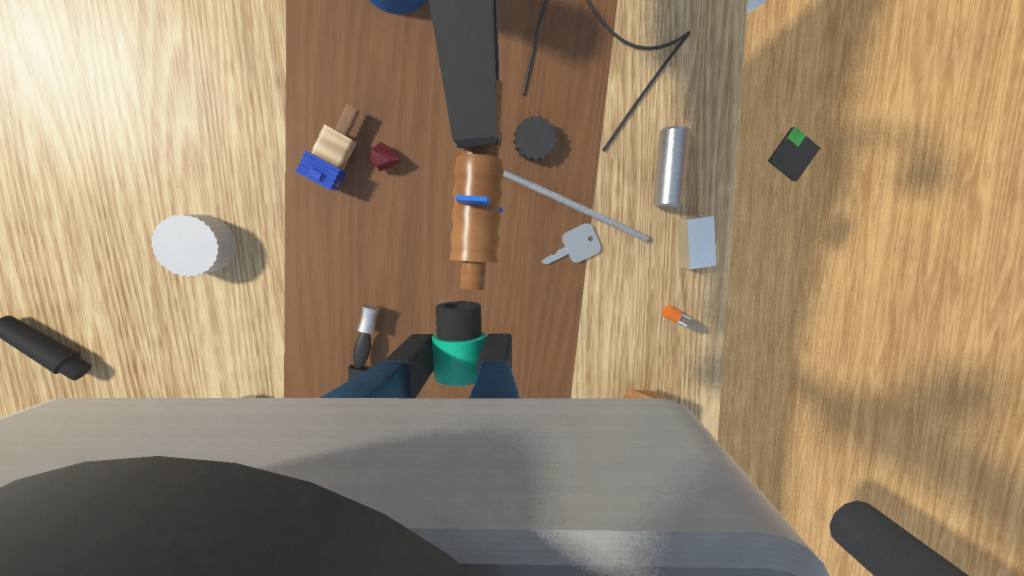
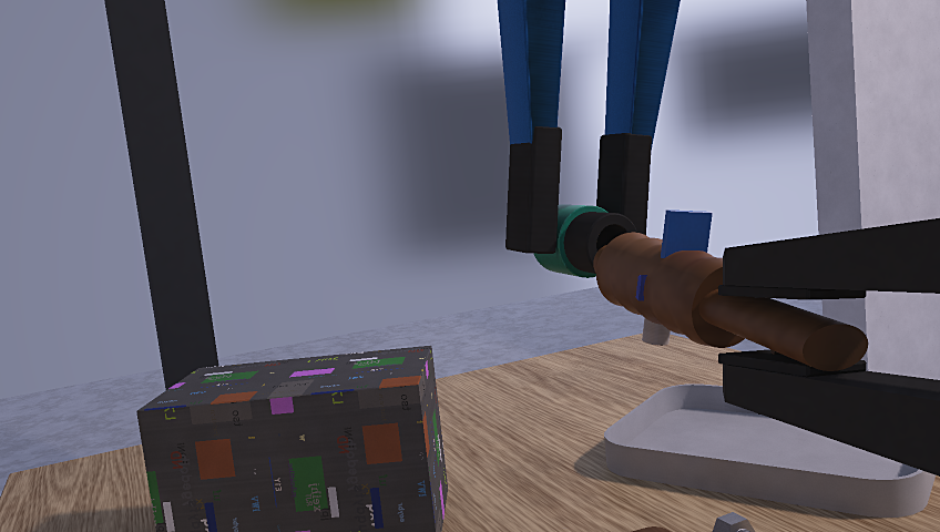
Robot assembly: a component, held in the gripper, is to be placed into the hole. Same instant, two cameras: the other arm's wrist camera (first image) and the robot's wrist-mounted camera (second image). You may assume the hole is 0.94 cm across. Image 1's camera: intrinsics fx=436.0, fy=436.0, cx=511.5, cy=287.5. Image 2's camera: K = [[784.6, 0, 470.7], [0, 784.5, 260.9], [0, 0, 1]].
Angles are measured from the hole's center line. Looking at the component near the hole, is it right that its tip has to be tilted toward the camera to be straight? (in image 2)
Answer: Yes
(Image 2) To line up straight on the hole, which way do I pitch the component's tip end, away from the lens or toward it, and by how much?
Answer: Toward the lens, 4°
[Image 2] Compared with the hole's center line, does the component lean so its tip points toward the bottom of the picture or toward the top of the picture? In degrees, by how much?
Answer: Up, 6°
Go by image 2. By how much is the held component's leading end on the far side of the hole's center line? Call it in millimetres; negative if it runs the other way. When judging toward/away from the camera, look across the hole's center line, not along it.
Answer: -3.9
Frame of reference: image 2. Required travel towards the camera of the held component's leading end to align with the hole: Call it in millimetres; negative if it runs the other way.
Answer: -3.9
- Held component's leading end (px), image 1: (472, 289)
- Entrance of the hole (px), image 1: (458, 305)
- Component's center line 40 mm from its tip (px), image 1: (479, 168)
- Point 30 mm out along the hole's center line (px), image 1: (455, 212)
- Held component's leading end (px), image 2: (608, 261)
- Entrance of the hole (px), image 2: (613, 244)
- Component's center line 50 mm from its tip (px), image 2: (755, 317)
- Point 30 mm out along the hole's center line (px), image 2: (699, 254)
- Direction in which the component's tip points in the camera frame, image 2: [-0.33, -0.19, 0.92]
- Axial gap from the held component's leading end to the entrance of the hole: 4.7 mm
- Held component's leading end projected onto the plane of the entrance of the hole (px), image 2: (597, 260)
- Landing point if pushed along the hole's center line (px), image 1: (472, 302)
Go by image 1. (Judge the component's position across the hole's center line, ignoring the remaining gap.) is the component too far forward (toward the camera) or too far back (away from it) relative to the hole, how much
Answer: too far back, 2.9 mm
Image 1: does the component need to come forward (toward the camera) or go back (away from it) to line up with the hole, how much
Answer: forward, 2.9 mm
